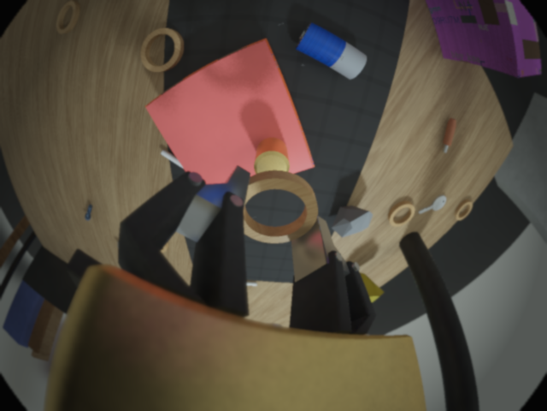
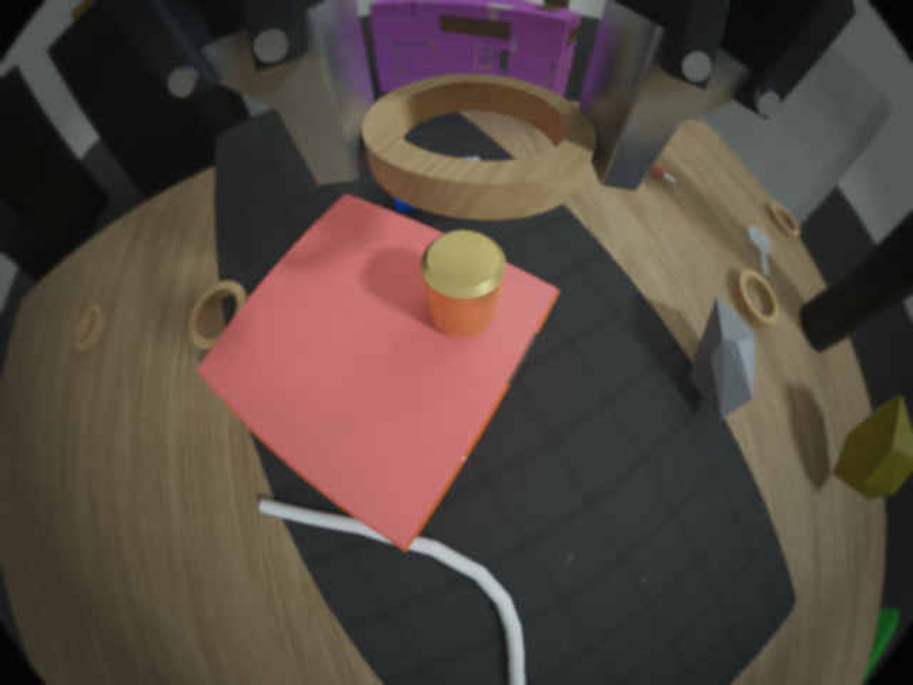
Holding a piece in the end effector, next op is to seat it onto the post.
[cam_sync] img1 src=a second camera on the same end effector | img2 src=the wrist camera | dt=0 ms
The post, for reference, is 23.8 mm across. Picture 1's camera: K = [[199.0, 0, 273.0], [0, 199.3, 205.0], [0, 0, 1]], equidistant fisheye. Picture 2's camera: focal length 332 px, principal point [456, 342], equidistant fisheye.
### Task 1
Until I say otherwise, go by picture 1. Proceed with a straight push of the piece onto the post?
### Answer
Yes. It's lined up and straight, so slide it straight on.
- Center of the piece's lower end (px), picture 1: [275, 205]
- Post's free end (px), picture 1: [271, 168]
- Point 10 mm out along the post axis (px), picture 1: [271, 176]
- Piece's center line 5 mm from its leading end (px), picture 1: [275, 212]
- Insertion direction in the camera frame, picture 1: [0.00, -0.64, 0.77]
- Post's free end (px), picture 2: [463, 257]
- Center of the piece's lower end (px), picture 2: [478, 146]
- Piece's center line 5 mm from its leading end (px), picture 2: [479, 124]
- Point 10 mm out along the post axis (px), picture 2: [464, 233]
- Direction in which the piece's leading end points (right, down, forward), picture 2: [0.00, 0.39, 0.92]
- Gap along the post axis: 36.3 mm
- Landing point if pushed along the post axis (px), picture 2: [471, 257]
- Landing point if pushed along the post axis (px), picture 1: [274, 170]
